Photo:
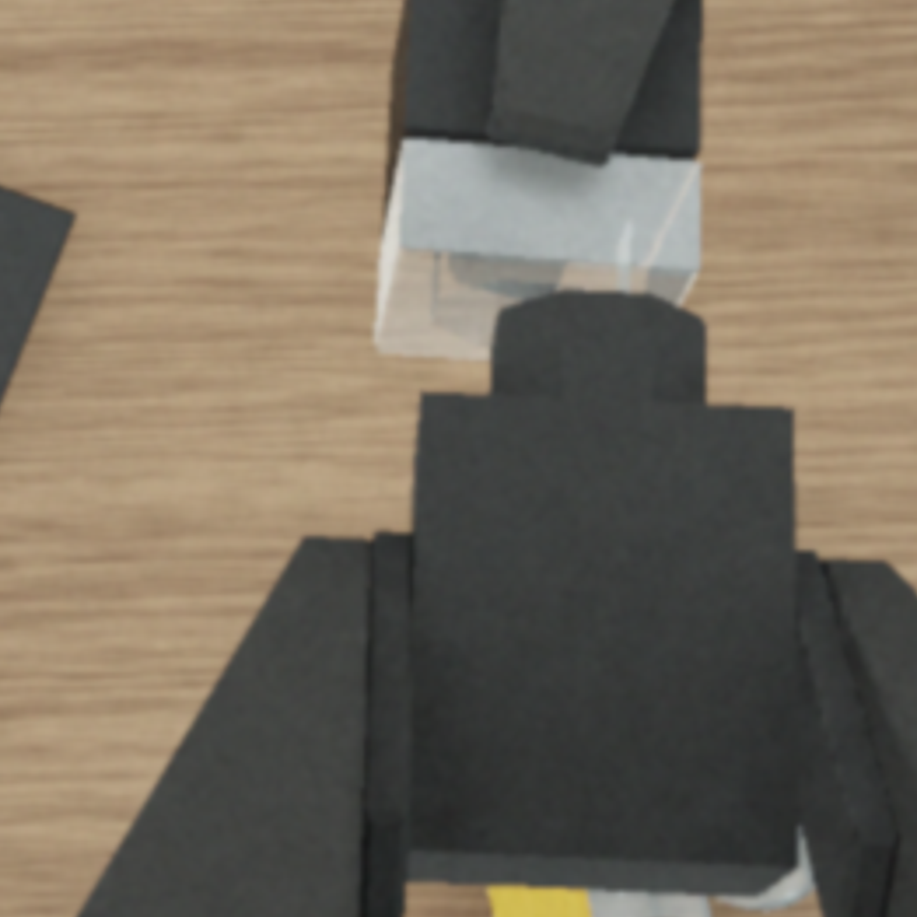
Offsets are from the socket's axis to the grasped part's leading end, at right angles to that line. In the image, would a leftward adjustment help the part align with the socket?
Yes
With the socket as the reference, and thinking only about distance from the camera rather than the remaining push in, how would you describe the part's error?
Closer to the camera than the target
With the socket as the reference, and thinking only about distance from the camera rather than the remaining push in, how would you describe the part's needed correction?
Further from the camera
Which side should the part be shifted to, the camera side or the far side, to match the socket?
The far side, 16 mm.
